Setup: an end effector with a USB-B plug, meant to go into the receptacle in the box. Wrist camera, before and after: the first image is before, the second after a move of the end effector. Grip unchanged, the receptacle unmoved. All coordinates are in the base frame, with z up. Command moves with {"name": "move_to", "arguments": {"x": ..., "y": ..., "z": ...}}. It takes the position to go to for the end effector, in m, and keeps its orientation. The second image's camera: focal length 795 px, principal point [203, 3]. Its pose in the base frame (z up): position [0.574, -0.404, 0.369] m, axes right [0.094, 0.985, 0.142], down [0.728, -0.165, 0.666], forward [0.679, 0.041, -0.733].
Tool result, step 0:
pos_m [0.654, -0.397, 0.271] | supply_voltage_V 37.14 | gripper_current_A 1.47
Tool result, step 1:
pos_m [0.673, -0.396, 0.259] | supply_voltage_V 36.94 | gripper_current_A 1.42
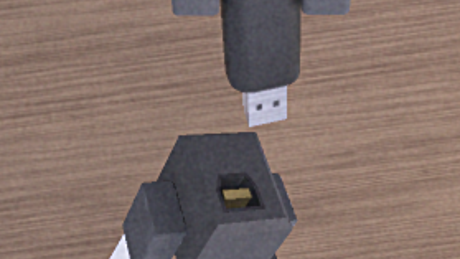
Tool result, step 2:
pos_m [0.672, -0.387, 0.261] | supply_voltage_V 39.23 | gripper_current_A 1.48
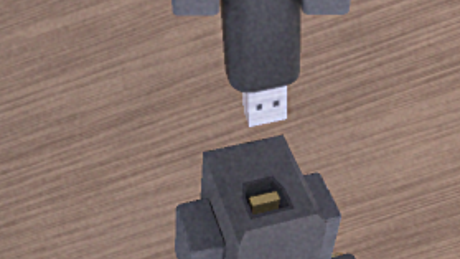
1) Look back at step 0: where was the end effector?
[0.654, -0.397, 0.271]
